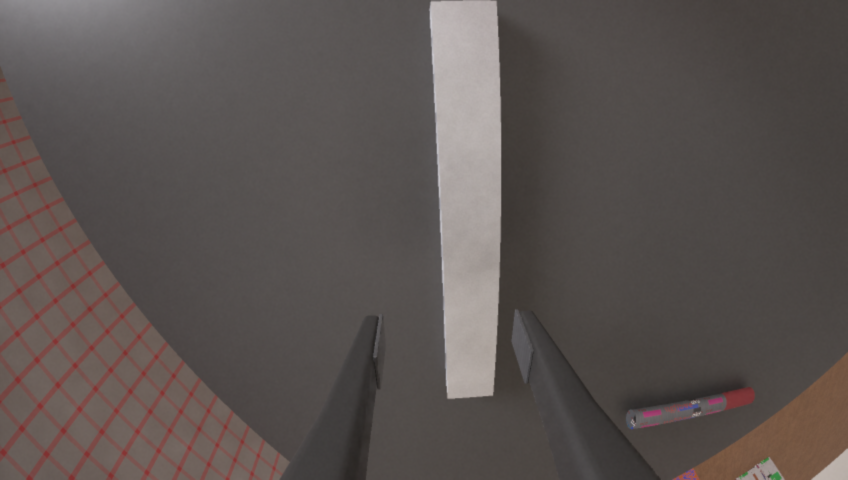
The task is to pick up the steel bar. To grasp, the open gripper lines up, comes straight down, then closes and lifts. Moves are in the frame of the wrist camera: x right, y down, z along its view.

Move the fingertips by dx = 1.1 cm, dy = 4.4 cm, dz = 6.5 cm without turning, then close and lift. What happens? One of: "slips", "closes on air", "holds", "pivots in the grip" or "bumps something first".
pivots in the grip

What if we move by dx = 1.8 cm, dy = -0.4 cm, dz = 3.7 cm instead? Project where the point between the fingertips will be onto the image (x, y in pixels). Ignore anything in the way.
(479, 305)

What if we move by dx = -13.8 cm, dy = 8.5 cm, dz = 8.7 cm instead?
(248, 409)
